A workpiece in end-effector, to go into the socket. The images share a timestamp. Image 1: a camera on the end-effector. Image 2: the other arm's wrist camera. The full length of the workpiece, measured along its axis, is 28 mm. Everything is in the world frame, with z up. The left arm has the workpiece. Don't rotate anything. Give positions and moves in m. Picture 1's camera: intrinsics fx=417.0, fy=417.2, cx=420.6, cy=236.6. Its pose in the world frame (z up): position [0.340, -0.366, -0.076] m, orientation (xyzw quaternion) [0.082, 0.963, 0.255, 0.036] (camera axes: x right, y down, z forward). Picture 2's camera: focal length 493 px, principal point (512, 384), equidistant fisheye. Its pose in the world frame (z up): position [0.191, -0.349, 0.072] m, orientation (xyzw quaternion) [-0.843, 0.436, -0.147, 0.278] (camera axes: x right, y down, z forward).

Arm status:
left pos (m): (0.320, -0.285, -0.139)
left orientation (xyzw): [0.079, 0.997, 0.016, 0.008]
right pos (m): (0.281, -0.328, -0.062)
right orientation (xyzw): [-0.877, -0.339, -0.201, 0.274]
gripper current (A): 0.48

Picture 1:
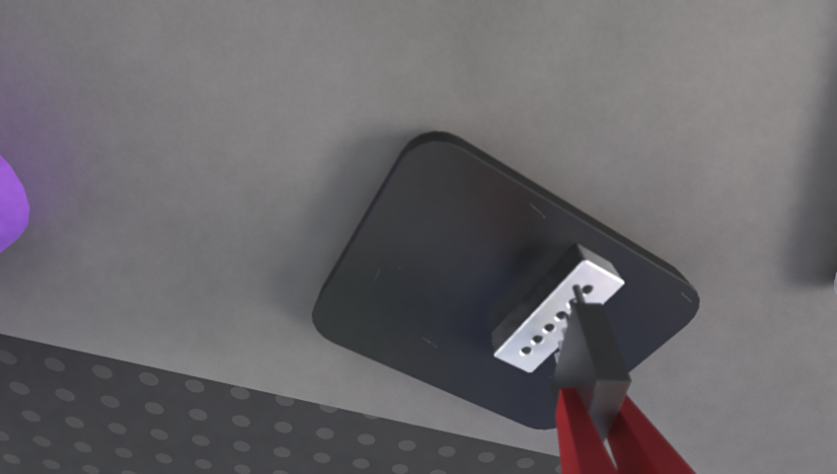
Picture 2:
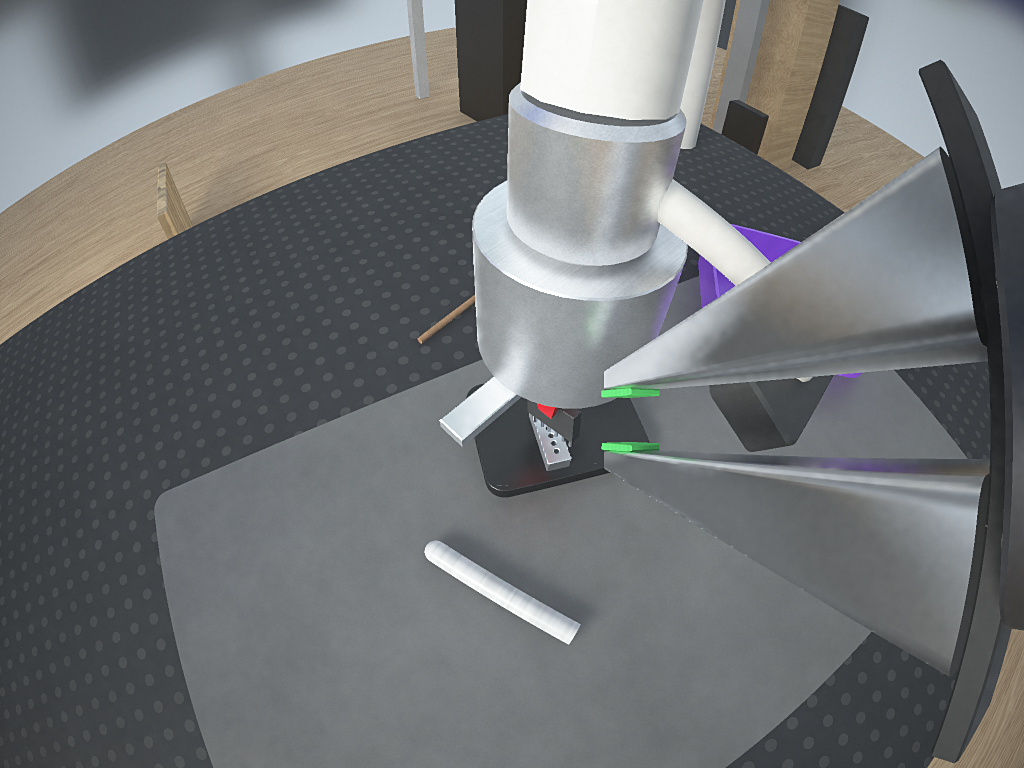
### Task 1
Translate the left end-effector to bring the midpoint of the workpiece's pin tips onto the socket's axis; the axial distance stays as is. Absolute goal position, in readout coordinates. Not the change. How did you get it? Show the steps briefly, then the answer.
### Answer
Now at (0.320, -0.285, -0.139)
Move by (0.002, 0.003, 0.000)
x: 0.320 + 0.002 = 0.322
y: -0.285 + 0.003 = -0.282
z: -0.139 + 0.000 = -0.139
=> (0.322, -0.282, -0.139)
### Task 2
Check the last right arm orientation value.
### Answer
[-0.877, -0.339, -0.201, 0.274]
